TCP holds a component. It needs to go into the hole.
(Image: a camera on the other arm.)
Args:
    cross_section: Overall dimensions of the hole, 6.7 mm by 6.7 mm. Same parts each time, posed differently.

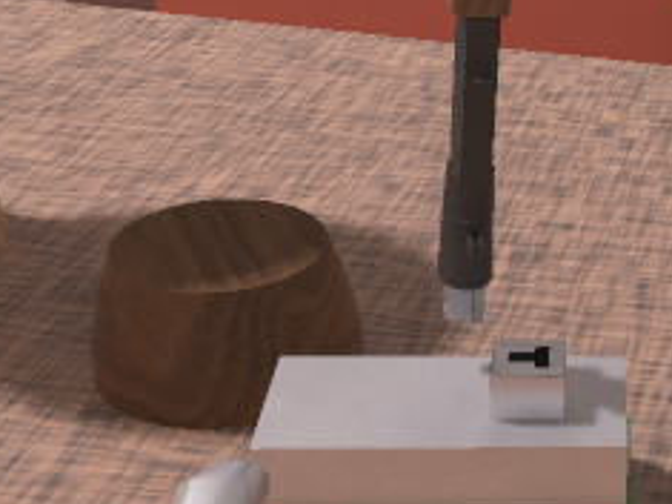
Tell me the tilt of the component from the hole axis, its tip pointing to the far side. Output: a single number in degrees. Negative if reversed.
3
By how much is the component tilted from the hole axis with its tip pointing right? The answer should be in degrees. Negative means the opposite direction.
-4
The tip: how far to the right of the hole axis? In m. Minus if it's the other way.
-0.0108
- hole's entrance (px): [528, 356]
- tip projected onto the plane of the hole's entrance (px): [462, 319]

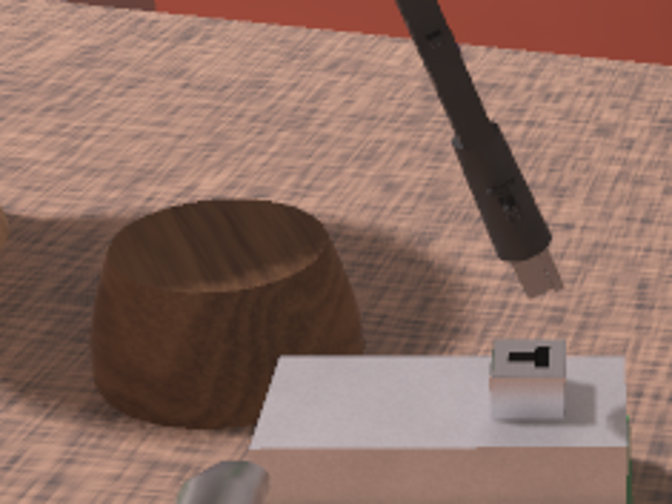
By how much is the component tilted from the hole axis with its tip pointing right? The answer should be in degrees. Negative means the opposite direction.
21
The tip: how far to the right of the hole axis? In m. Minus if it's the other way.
0.0025
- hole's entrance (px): [528, 356]
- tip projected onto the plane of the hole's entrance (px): [543, 356]

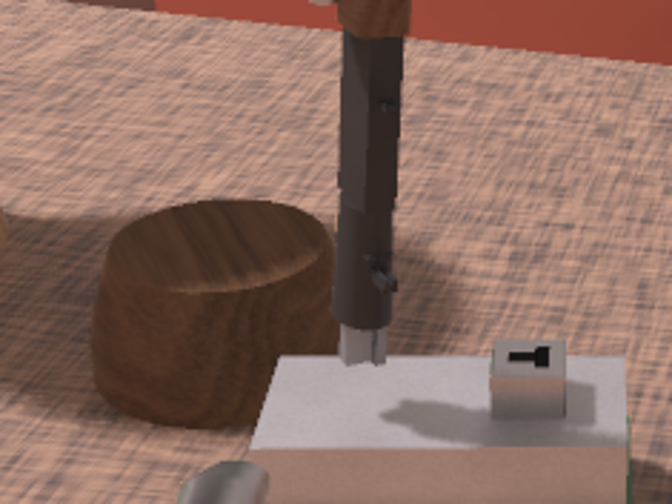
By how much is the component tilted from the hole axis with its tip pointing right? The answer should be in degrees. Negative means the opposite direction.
-5
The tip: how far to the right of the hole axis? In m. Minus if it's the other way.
-0.0268
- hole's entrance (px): [528, 356]
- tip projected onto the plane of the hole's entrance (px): [360, 361]

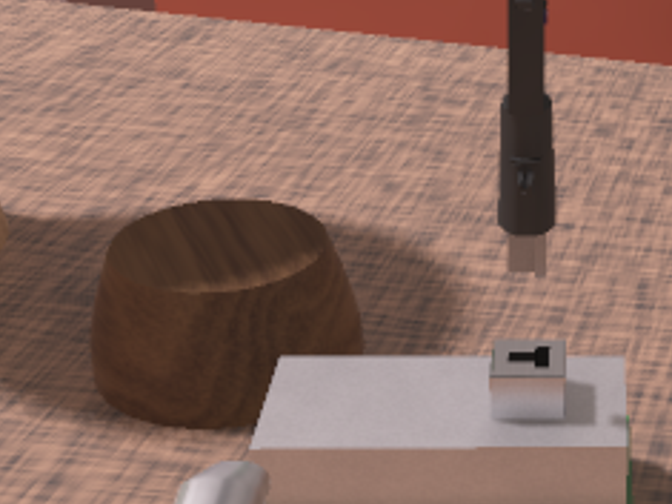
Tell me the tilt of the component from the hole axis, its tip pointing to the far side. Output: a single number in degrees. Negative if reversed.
0
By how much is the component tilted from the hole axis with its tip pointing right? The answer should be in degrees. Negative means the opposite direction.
0
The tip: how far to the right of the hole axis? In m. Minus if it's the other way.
-0.0002
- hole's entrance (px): [528, 356]
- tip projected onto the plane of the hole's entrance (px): [527, 356]

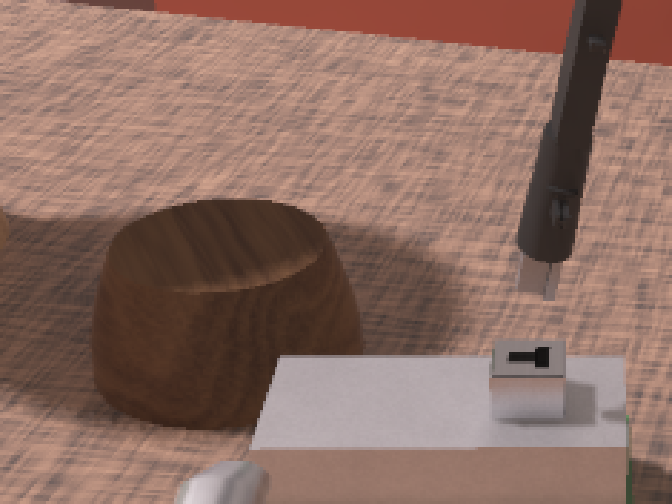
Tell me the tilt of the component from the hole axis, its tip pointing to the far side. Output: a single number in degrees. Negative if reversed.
3
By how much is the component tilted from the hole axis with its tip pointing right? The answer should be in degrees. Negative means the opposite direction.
-11
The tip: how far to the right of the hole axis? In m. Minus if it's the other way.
0.0009
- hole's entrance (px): [528, 356]
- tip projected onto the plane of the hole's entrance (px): [534, 353]

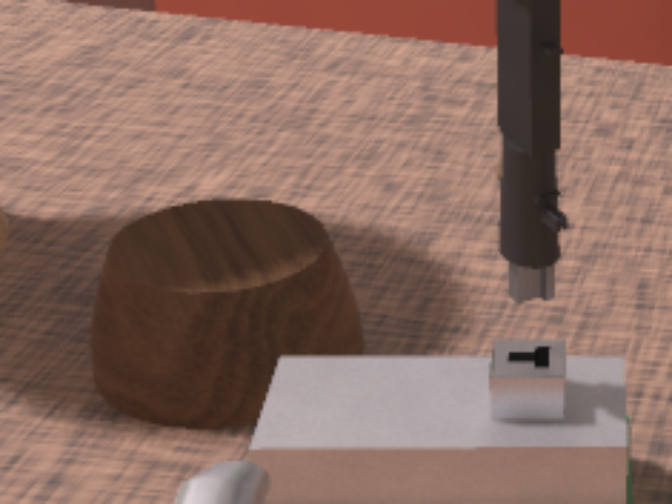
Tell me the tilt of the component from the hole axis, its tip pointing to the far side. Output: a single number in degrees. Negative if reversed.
3
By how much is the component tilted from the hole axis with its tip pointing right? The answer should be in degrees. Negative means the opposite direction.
0
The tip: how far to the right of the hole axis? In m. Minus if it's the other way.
0.0002
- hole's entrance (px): [528, 356]
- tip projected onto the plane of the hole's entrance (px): [529, 339]

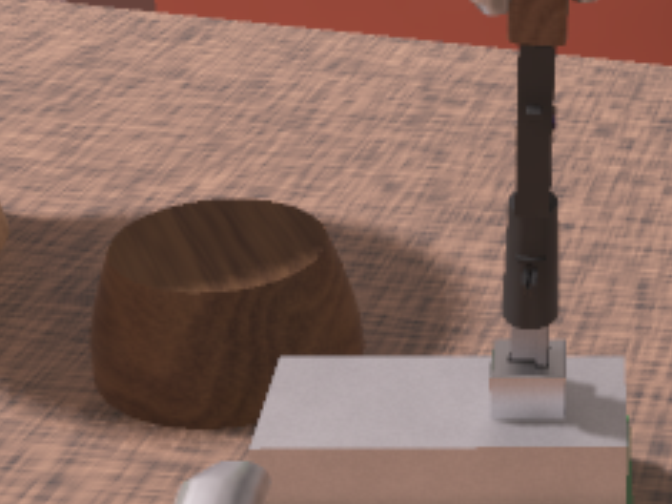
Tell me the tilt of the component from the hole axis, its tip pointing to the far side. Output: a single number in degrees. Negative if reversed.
2
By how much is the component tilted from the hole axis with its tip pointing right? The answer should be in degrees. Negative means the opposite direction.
-1
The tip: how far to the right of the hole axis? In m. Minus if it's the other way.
0.0001
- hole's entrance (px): [528, 356]
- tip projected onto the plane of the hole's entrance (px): [529, 357]

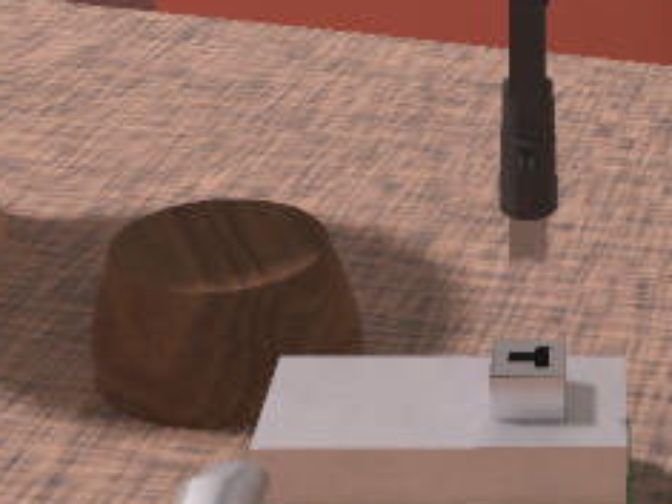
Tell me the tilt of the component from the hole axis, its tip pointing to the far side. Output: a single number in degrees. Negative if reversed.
0
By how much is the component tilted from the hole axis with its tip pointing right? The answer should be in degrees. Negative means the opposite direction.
0
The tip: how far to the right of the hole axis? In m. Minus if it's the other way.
0.0000
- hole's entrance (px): [528, 356]
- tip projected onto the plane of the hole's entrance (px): [528, 356]
